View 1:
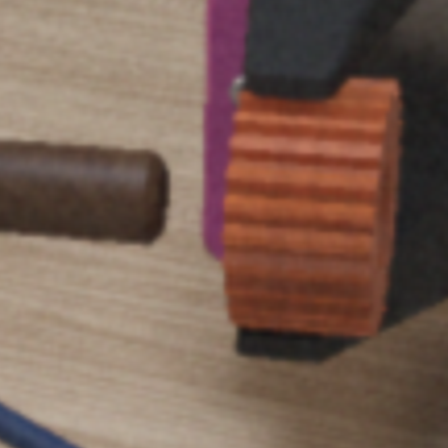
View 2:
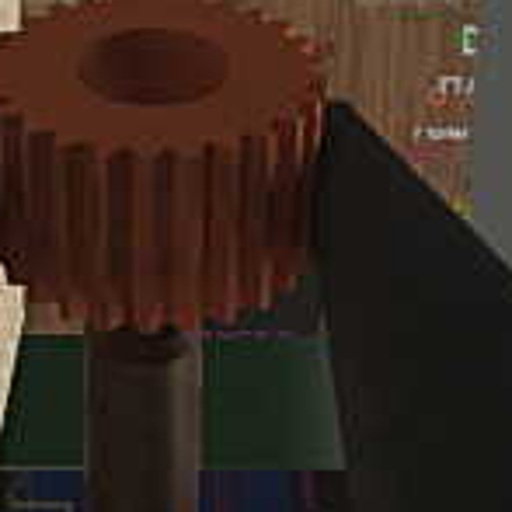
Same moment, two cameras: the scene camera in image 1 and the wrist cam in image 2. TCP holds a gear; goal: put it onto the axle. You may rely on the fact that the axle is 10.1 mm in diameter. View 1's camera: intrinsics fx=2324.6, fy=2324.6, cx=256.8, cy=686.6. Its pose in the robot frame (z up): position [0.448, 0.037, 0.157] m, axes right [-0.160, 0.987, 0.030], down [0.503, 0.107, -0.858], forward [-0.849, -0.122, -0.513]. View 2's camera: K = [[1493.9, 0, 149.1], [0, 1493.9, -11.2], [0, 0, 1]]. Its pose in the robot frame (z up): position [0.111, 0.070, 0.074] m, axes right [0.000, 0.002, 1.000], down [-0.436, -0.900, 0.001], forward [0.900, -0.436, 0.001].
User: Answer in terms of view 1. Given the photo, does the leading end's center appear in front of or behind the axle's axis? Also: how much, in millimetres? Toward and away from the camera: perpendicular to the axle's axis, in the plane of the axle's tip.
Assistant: In front, 0.3 mm
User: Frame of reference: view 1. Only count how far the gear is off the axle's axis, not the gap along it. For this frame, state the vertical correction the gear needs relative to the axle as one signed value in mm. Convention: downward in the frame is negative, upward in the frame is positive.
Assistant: -0.7 mm
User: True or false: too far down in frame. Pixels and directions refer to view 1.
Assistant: False
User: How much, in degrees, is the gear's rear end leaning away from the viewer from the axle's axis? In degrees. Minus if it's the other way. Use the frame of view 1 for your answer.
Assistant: 0
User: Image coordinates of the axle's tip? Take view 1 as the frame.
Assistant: (163, 199)
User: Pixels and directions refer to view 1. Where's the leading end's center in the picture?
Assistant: (243, 199)
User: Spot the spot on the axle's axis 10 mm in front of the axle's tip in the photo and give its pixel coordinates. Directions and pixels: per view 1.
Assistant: (255, 207)
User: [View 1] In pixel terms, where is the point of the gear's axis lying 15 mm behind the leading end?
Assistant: (383, 210)
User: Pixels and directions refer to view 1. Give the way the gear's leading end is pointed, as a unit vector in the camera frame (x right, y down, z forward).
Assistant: [-0.99, -0.10, 0.12]
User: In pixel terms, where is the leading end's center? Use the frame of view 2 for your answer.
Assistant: (152, 229)
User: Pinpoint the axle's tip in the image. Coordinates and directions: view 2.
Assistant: (142, 315)
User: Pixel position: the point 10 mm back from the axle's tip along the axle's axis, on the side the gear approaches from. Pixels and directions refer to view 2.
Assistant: (142, 215)
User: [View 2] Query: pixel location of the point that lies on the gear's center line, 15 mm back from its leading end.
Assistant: (152, 68)
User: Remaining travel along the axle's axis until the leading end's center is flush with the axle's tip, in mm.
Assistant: 8.7 mm
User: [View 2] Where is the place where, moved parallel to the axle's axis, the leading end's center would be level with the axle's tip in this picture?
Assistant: (151, 315)
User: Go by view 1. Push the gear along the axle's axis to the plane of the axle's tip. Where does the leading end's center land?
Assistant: (163, 192)
